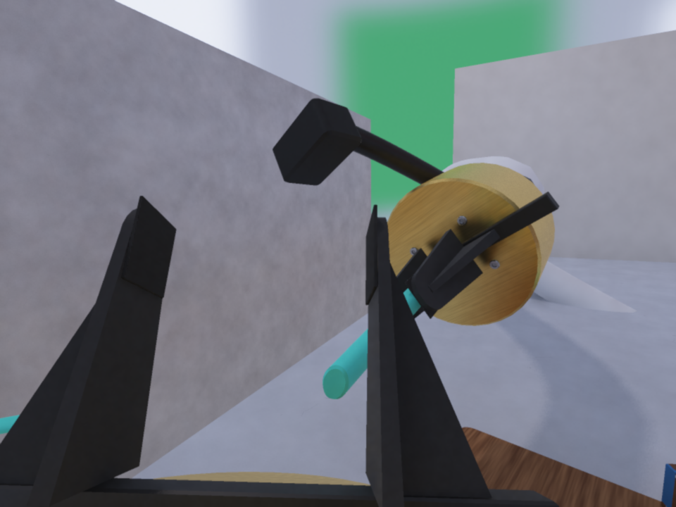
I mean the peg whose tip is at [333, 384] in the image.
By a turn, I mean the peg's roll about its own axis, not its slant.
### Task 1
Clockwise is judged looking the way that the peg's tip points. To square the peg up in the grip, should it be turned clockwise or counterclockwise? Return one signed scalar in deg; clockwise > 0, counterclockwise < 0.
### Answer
-24

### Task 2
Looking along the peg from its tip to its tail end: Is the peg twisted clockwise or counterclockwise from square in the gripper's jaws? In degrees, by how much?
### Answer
Counterclockwise, 24°

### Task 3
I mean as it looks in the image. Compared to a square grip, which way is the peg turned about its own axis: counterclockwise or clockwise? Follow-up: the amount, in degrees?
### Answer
Counterclockwise, 24°
